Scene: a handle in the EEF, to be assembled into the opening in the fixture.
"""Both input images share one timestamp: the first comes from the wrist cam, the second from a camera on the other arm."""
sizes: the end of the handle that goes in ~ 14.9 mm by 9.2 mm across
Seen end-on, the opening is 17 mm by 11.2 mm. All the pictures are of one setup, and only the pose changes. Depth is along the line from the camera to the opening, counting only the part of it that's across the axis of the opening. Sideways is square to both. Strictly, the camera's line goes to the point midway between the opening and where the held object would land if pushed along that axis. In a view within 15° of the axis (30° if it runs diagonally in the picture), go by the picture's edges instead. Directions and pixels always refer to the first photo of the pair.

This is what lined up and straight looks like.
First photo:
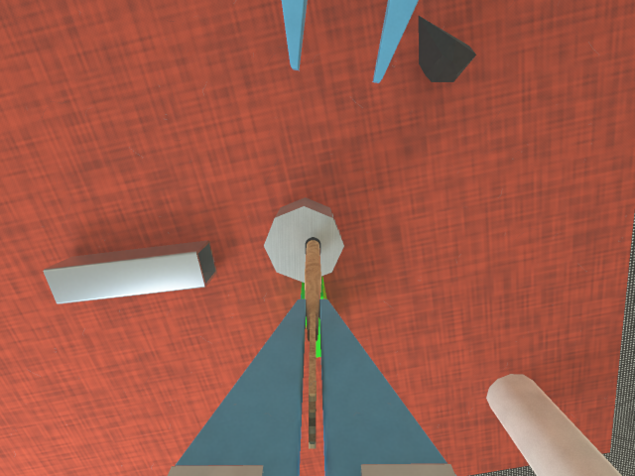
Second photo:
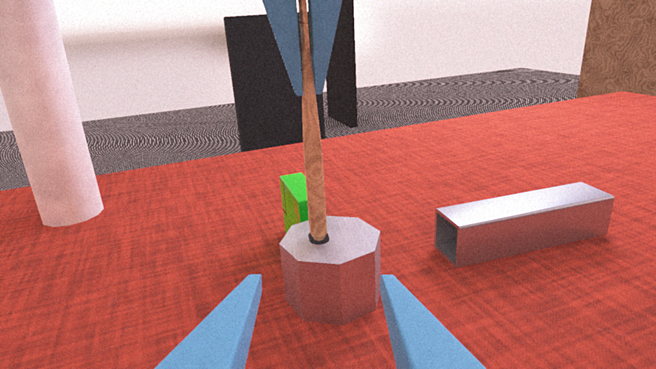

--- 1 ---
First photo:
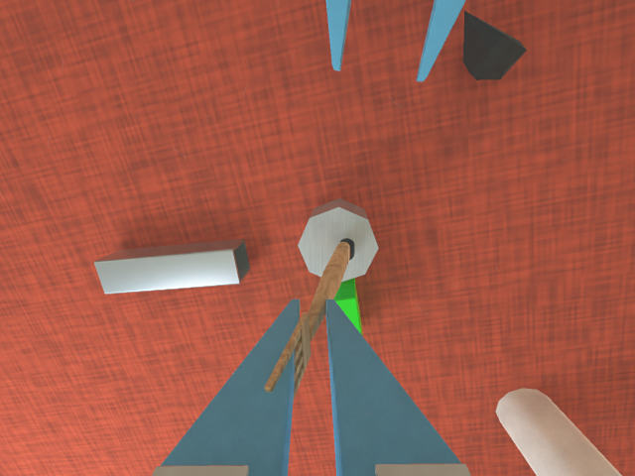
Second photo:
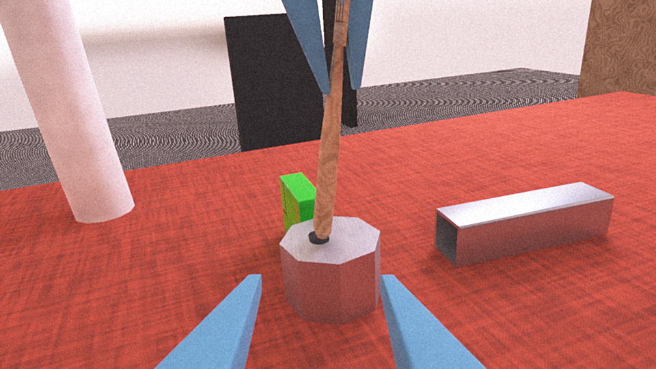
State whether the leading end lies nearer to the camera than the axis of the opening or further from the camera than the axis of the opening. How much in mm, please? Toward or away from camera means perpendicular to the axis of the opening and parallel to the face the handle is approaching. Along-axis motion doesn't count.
Further, 0.1 mm

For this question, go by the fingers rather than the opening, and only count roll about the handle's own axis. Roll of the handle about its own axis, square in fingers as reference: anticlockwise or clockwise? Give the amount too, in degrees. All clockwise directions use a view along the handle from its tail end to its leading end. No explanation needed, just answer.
Anticlockwise, 3°

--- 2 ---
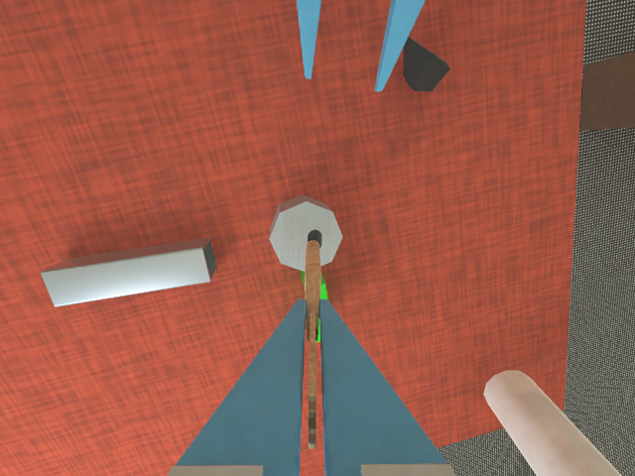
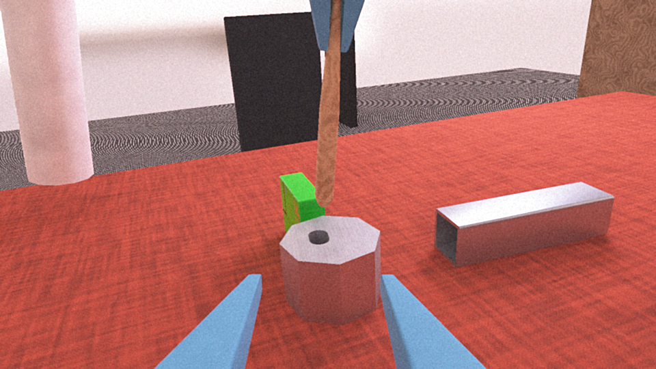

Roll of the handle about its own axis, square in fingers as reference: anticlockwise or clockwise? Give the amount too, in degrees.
0°
